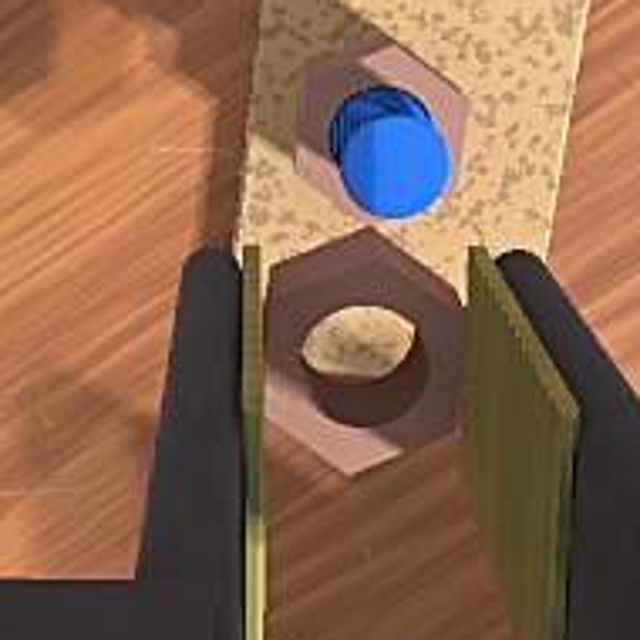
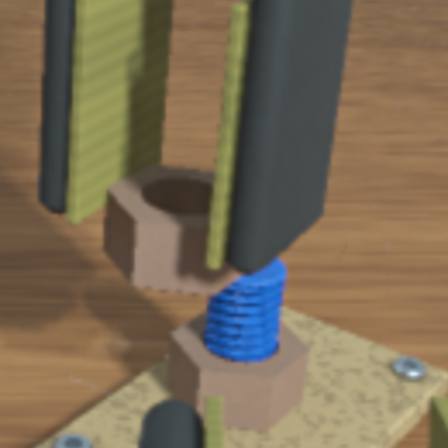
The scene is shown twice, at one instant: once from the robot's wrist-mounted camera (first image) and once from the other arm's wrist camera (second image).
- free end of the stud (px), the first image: [395, 168]
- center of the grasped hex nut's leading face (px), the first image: [354, 326]
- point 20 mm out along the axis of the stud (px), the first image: [421, 225]
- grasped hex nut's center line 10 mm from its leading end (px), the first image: [363, 366]
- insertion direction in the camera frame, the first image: [0.00, -0.17, 0.99]
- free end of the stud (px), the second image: [249, 264]
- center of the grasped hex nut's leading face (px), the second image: [178, 260]
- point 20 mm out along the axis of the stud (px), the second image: [262, 145]
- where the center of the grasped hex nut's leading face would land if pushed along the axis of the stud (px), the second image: [175, 296]
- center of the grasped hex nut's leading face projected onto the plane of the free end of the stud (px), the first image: [350, 305]
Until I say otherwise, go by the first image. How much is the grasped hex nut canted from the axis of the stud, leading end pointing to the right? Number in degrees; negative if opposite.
0
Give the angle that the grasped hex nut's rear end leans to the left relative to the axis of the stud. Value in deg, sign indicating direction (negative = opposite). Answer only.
0
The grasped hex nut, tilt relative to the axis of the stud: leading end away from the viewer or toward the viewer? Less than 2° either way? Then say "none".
none
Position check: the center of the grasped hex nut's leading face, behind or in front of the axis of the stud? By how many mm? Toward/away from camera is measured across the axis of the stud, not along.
13.2 mm behind
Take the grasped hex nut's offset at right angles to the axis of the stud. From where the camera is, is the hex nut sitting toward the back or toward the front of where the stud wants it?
back
